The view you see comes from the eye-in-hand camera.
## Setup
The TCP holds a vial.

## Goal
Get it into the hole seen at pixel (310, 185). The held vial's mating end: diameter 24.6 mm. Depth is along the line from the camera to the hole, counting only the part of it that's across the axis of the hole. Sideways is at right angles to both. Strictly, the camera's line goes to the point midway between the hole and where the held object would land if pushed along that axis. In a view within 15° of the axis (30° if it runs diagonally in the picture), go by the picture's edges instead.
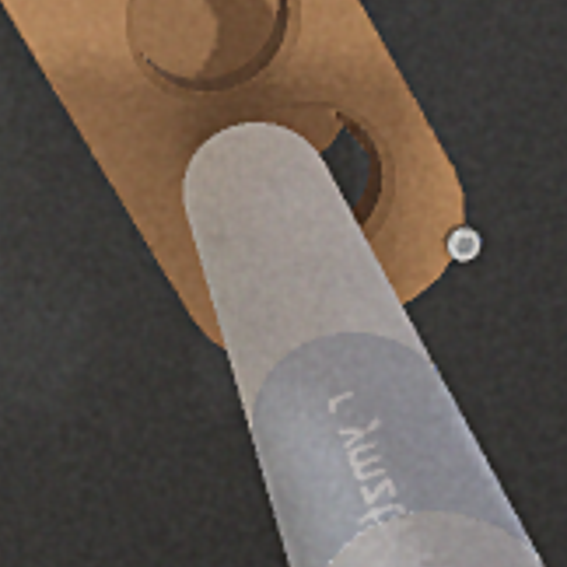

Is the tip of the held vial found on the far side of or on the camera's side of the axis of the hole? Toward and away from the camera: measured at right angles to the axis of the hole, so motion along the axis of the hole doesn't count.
camera's side

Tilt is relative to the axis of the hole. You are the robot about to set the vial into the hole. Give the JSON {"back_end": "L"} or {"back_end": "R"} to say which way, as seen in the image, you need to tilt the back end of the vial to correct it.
{"back_end": "R"}

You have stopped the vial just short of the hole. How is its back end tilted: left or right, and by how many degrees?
Left, 5.1°

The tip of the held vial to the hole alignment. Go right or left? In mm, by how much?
right, 8.2 mm

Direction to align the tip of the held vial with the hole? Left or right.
right
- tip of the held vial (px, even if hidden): (255, 189)
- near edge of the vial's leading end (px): (220, 136)
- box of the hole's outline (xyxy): [233, 111, 385, 258]
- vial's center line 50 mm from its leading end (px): (331, 374)
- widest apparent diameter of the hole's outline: 155 px
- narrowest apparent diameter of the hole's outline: 144 px
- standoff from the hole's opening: 10.5 mm
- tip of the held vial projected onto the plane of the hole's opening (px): (237, 161)
